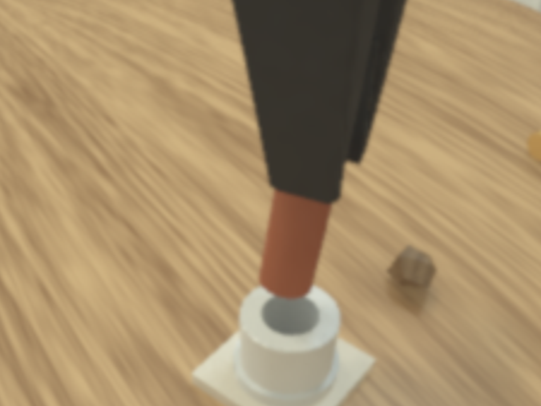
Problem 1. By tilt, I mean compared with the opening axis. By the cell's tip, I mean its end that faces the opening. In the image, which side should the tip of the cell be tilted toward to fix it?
Right

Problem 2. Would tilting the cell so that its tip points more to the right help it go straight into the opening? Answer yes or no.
yes

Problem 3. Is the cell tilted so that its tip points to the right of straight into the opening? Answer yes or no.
no

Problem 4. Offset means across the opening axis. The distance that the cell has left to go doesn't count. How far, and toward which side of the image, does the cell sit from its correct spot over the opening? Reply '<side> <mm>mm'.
left 2.1mm

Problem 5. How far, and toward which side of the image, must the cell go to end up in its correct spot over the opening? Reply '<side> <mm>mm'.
right 2.1mm

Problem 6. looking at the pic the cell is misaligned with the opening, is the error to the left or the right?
to the left

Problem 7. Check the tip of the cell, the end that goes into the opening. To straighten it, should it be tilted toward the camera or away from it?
Away from it

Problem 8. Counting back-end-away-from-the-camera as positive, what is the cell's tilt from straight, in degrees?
8 degrees
